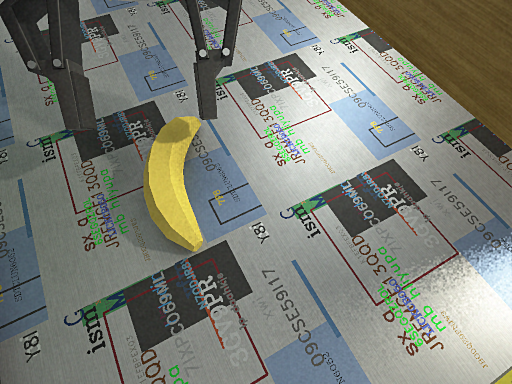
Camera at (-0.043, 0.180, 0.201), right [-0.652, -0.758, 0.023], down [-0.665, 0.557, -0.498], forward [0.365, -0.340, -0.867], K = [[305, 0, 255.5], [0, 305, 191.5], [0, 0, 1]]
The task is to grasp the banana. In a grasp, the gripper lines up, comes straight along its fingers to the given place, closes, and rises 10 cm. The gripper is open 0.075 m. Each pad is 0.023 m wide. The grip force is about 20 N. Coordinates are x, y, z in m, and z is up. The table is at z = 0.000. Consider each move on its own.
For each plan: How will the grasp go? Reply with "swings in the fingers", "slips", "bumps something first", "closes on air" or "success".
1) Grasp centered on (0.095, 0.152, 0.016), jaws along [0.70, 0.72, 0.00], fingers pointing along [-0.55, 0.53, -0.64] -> success
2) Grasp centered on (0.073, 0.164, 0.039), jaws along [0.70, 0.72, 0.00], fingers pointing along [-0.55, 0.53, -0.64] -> closes on air
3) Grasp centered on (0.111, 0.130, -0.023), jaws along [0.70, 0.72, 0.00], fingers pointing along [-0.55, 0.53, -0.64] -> bumps something first
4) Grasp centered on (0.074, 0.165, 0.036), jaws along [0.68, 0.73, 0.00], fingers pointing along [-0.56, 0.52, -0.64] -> closes on air
